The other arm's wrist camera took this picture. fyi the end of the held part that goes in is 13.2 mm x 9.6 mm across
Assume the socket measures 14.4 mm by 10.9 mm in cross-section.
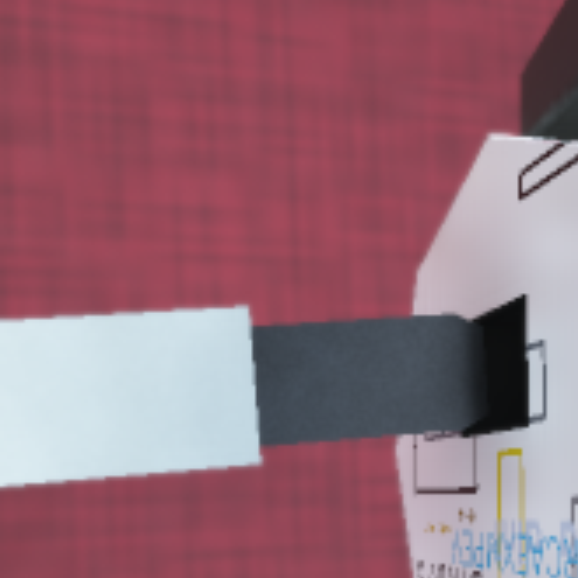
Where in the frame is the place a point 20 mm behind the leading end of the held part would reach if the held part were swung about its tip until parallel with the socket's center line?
(242, 368)

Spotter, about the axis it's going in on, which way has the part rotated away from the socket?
Clockwise

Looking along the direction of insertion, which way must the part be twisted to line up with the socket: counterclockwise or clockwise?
counterclockwise

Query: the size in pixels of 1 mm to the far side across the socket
4.7

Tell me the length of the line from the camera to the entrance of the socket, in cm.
8.9 cm

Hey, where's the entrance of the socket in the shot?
(491, 371)

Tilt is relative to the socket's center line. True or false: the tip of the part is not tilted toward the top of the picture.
False

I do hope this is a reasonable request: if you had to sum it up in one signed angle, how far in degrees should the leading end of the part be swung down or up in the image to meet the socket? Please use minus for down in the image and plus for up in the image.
-5°

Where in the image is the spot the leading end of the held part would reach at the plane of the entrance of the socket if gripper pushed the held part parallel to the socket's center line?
(480, 373)

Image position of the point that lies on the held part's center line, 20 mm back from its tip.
(243, 389)

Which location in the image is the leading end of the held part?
(462, 373)

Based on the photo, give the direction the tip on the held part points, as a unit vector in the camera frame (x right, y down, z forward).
[0.98, -0.08, 0.17]

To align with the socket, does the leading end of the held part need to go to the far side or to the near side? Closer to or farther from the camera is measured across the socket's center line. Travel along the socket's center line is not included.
Near side

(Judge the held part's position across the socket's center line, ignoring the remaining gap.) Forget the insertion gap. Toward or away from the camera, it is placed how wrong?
Too far away from the camera

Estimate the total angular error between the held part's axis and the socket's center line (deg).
5 degrees
